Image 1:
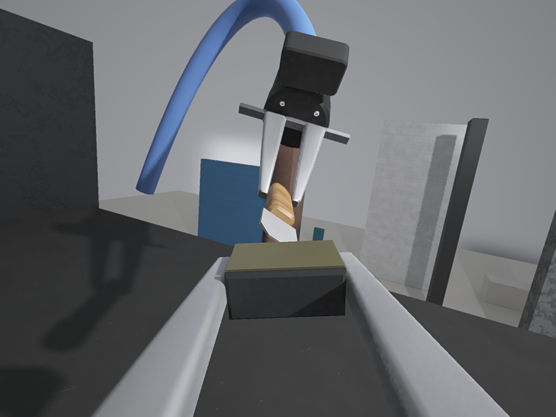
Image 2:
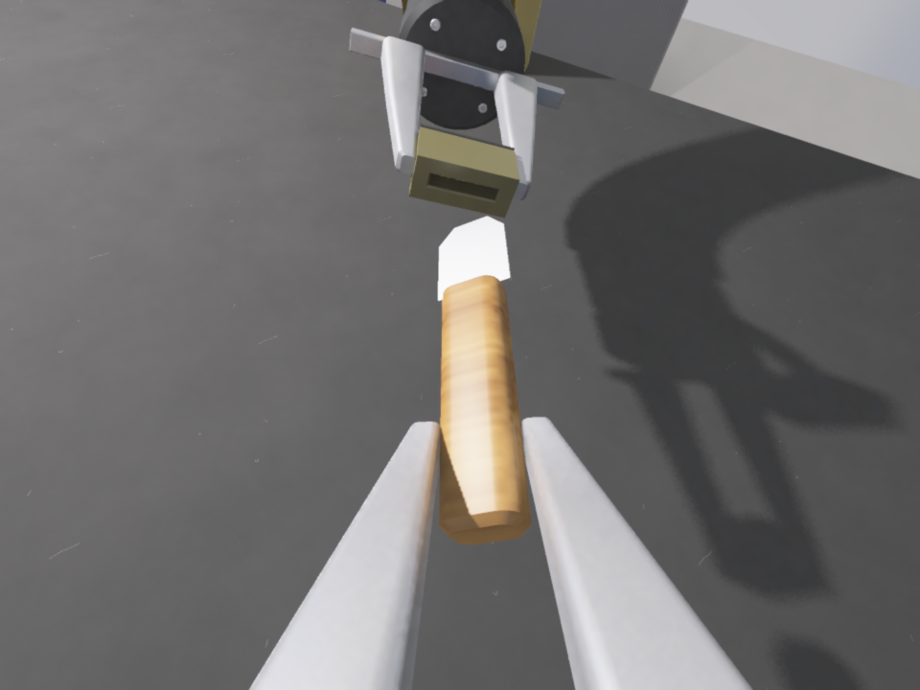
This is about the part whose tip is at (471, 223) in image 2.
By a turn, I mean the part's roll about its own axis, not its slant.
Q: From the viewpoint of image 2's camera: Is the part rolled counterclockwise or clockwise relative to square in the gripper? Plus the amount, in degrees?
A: counterclockwise, 20 degrees
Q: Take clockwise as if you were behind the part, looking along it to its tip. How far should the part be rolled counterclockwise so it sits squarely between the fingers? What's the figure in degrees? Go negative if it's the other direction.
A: -20
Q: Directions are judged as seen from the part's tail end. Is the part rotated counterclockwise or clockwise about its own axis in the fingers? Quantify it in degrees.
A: counterclockwise, 20 degrees
